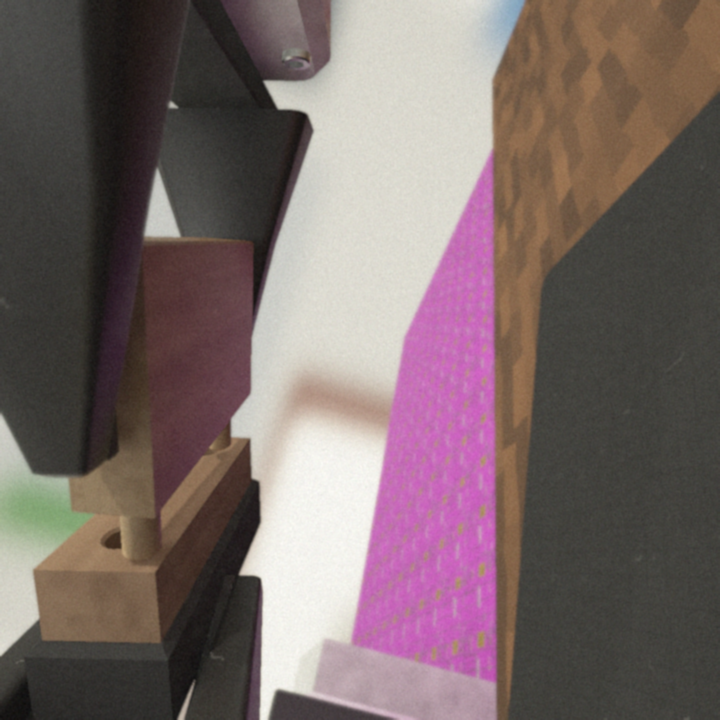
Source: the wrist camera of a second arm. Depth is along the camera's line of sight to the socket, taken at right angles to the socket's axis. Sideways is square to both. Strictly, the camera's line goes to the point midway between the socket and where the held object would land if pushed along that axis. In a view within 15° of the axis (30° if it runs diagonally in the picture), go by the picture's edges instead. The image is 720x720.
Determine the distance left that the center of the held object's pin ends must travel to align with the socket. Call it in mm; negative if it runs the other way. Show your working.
Leading end at (188, 488), socket at (173, 484)
Gap along the axis ≈ 1.4 mm
Pushed straight in, it lands at (189, 495)
Its miss has a component of 15.3 px right
Scale that way ≈ 6.14 px/mm
Offset = 15.3 / 6.14 = 2.5 mm
Answer: 2.5
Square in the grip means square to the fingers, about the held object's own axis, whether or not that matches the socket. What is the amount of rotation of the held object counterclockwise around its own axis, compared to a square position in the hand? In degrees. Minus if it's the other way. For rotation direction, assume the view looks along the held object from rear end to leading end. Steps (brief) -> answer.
Across its leading end, its midline runs from (175, 487) to (202, 489)
Square in the fingers, that would run from (175, 487) to (202, 489)
So it's rolled about 0°
Answer: 0
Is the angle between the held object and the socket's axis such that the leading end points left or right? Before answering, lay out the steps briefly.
Leading end at (188, 488)
30 mm back along its center line: (184, 315)
If it were straight, that would be at (177, 313)
The difference has a component of 6.5 px right
At about 6.84 px/mm, that's 6.5 / 6.84 = 1.0 mm
Its rear end leans asin(1.0 / 30) = 2° that way, so its leading end points left
Answer: left
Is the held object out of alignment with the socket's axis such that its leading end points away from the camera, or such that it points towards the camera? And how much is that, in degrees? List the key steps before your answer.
If it were straight, the held object would be seen about 65° from end-on
It's seen about 59° from end-on
Its rear end leans 65 - 59 = 6° towards the camera, so its leading end points away from the camera
Answer: 6° away
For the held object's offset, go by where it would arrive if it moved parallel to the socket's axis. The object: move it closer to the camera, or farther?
Farther
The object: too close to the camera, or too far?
Too close
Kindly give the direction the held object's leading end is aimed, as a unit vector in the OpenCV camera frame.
[-0.08, 0.96, 0.26]
